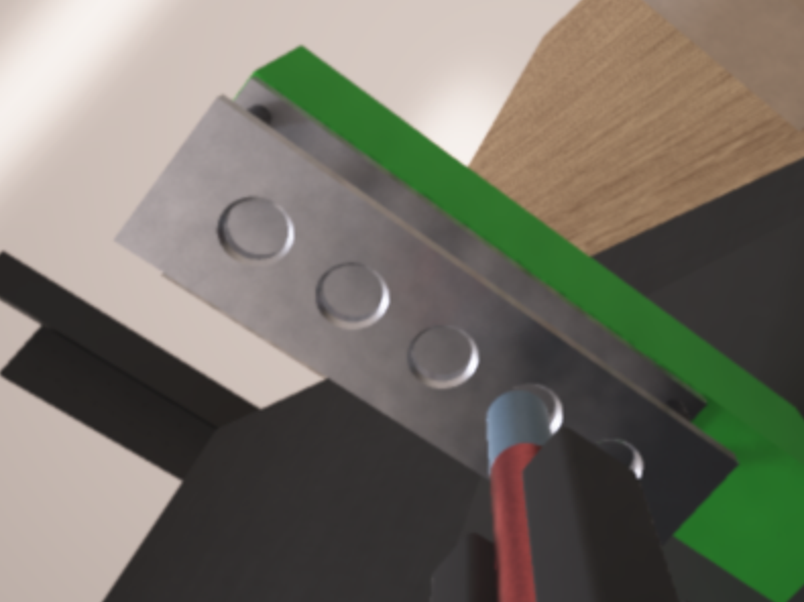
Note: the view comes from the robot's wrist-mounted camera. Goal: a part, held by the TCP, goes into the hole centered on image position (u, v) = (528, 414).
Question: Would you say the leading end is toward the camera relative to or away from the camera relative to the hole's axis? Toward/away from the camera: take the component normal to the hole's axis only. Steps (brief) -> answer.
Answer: Leading end at [517, 416], hole at [528, 414]
Gap along the axis ≈ 11.4 mm
Pushed straight in, it lands at [513, 380]
Its miss has a component of 35.8 px toward the camera
Scale that way ≈ 4.75 px/mm
Offset = 35.8 / 4.75 = 7.5 mm
So: Toward
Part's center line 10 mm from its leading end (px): [522, 454]
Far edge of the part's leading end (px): [520, 442]
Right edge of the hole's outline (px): [557, 410]
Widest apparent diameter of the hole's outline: 59 px
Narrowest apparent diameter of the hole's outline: 51 px
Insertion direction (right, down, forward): [-0.07, -0.24, 0.97]
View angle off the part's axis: 34 degrees
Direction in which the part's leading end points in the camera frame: [-0.07, -0.23, 0.97]
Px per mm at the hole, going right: 5.3
